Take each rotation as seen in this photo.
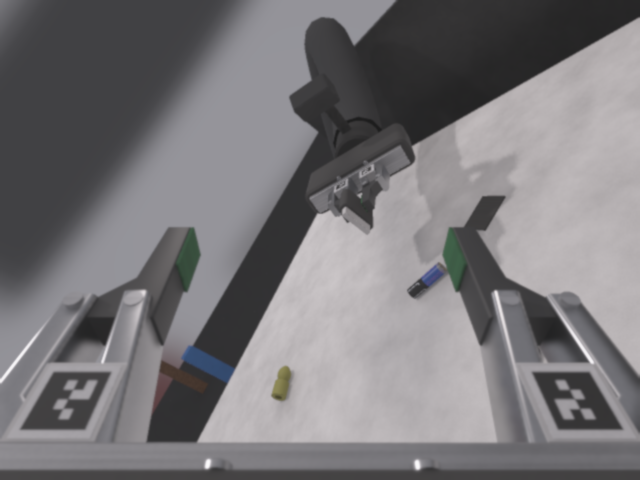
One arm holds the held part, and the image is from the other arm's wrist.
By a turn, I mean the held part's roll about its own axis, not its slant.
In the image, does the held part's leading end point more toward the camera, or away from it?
Toward
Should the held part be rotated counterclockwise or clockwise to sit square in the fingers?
Clockwise
